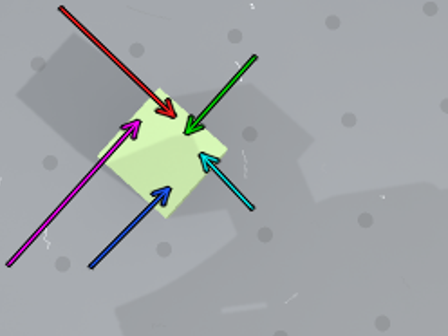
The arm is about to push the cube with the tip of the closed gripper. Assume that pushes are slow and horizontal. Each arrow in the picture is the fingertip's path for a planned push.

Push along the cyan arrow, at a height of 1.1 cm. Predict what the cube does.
It slides, and turns counterclockwise by about 35° (seen from above).
